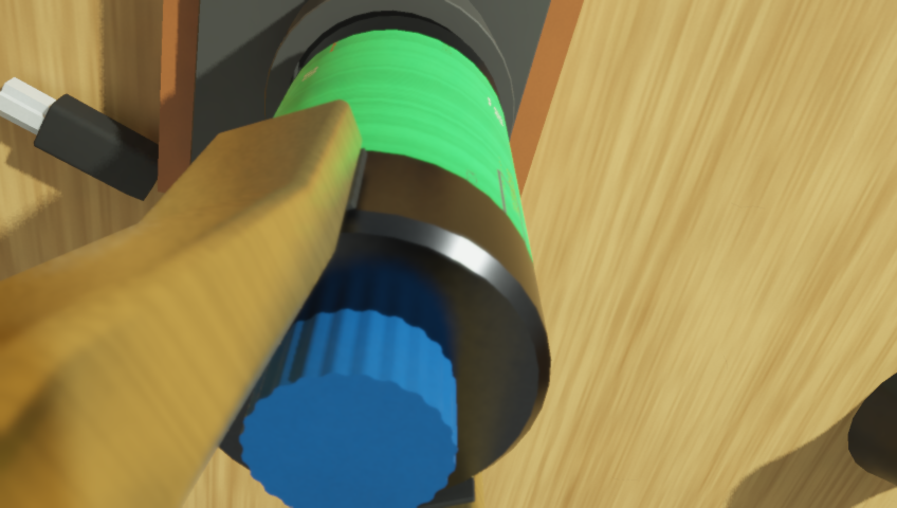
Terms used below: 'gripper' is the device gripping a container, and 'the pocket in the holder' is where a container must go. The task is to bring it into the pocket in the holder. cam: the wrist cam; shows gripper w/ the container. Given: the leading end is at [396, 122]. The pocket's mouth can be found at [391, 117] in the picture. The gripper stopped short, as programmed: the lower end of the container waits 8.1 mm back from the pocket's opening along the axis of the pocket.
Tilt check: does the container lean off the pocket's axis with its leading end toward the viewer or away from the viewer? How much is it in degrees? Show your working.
If it were straight, the container would be seen about 20° from end-on
It's seen about 22° from end-on
Its tail end leans 22 - 20 = 2° away from the viewer, so its leading end points toward the viewer
=> 2° toward
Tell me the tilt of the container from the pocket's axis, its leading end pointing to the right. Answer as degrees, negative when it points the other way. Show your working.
Leading end at [396, 122]
50 mm back along its center line: [382, 218]
If it were straight, that would be at [398, 210]
The difference has a component of 15.4 px to the left
At about 5.1 px/mm, that's 15.4 / 5.1 = 3.0 mm
Its tail end leans asin(3.0 / 50) = 3° that way, so its leading end points to the right
=> 3
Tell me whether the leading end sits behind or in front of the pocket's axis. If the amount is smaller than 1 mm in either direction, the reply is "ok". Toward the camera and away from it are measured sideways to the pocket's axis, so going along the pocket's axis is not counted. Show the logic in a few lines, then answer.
Leading end at [396, 122], pocket at [391, 117]
Gap along the axis ≈ 8.1 mm
Pushed straight in, it lands at [396, 111]
Its miss has a component of 5.8 px toward the viewer
Scale that way ≈ 3.59 px/mm
Offset = 5.8 / 3.59 = 1.6 mm
=> in front
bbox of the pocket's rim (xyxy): [286, 10, 492, 208]
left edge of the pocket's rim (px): [287, 116]
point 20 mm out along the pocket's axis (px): [390, 145]
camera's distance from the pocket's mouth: 19.0 cm
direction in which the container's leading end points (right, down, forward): [0.00, -0.54, 0.84]
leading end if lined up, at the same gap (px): [391, 128]
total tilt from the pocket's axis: 4°
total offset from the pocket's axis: 2.2 mm
